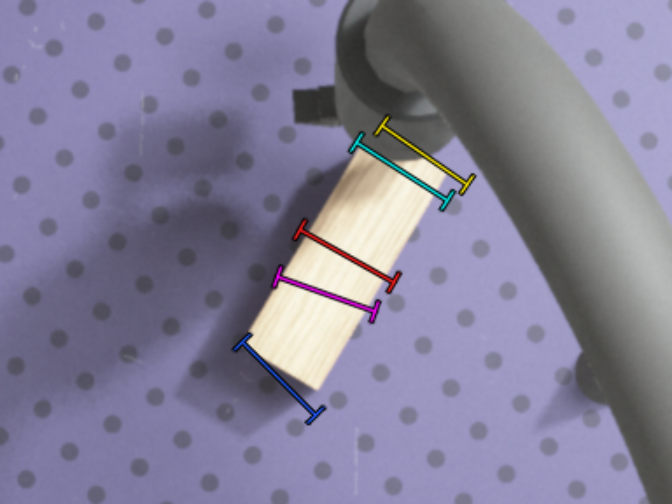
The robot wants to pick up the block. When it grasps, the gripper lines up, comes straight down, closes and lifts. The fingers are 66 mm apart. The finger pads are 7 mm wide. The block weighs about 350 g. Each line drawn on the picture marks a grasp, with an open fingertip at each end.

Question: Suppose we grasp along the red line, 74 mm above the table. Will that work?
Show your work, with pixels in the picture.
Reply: Open fingertips: [300, 229] and [393, 282]
Way in: clear.
Between the pads: nothing. They close 6 mm short of it.
Answer: No
